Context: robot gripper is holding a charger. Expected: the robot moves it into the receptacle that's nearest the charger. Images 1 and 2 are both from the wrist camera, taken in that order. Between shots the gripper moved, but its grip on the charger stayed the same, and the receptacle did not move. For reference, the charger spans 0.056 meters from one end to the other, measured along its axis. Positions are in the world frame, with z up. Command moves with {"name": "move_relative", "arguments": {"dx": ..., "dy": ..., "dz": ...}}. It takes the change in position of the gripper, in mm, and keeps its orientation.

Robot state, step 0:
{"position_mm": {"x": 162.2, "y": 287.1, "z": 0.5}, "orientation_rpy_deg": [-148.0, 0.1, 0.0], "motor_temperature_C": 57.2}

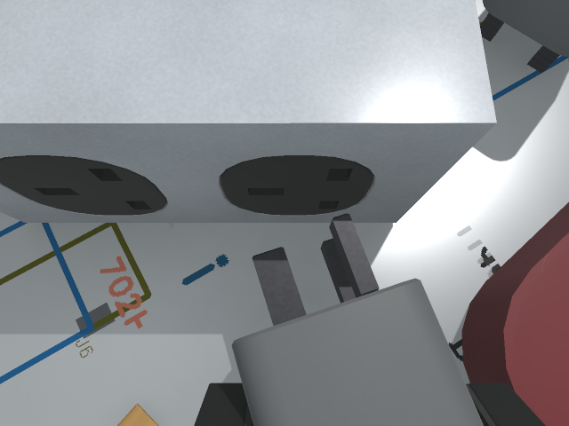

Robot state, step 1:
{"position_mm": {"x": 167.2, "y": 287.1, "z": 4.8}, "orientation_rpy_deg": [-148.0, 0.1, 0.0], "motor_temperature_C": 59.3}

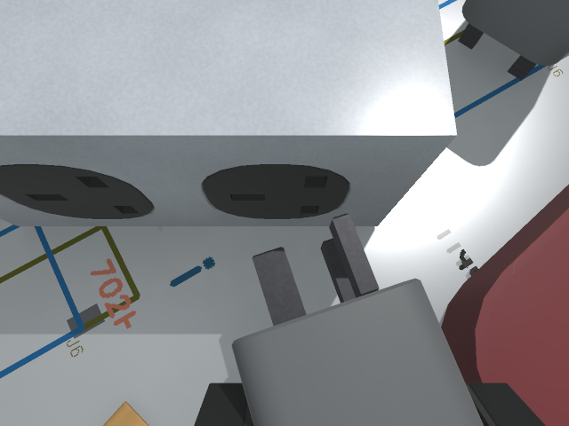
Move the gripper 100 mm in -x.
{"name": "move_relative", "arguments": {"dx": -100.0, "dy": 0.0, "dz": 0.0}}
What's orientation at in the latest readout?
[-148.0, 0.1, 0.0]
